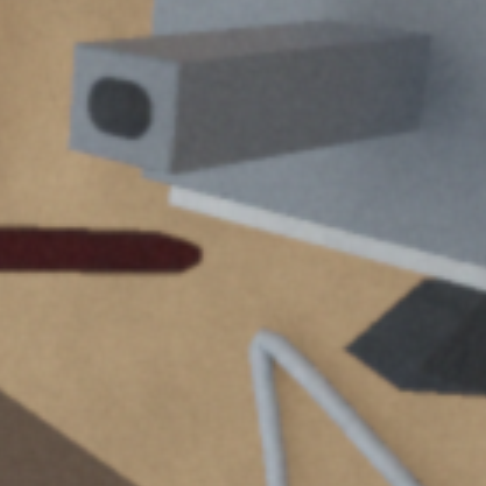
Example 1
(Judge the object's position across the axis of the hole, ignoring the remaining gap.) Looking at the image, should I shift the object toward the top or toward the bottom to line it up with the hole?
Shift it toward the top of the image.
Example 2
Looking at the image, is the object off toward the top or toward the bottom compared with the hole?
It's off toward the bottom of the image.
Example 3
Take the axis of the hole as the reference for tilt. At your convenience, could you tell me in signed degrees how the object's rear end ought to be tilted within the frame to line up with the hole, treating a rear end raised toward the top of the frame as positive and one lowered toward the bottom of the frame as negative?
-10°
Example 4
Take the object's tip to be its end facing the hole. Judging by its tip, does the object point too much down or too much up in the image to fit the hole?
down
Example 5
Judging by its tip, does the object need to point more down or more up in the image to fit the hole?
up
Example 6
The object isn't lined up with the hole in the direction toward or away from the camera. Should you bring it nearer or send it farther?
Farther
